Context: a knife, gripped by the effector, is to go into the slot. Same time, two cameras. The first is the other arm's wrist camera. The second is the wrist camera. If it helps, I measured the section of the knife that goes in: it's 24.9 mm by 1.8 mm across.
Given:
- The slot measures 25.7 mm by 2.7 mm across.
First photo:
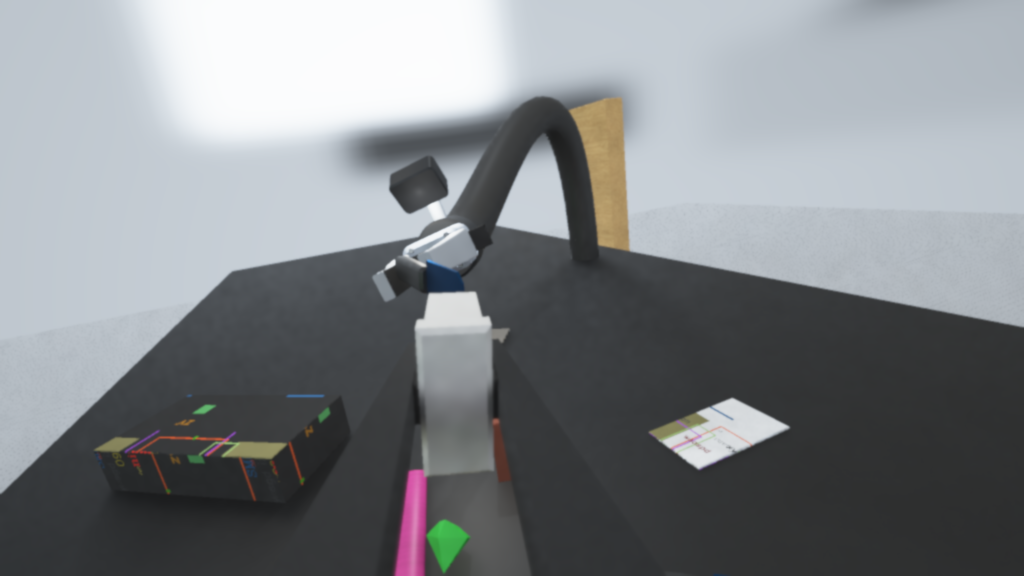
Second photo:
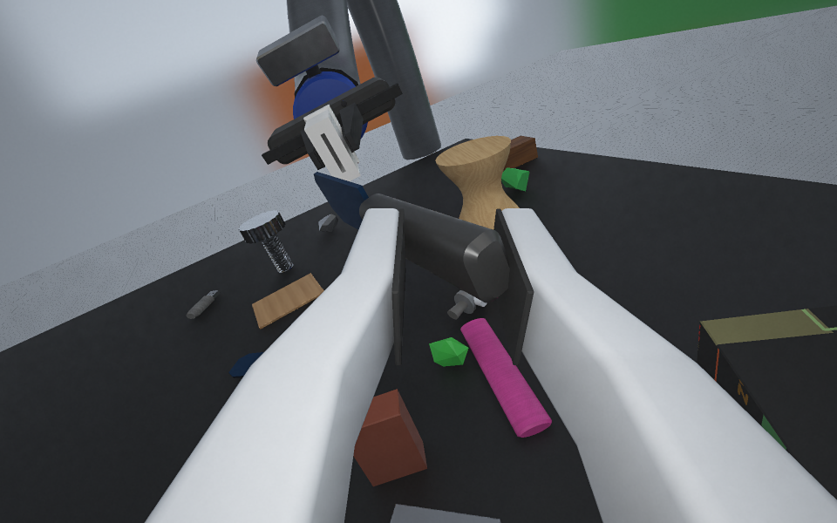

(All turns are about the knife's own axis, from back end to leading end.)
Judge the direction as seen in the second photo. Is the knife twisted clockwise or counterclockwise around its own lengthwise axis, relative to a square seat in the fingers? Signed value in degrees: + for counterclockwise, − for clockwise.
28
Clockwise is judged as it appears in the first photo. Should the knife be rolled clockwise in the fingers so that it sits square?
No
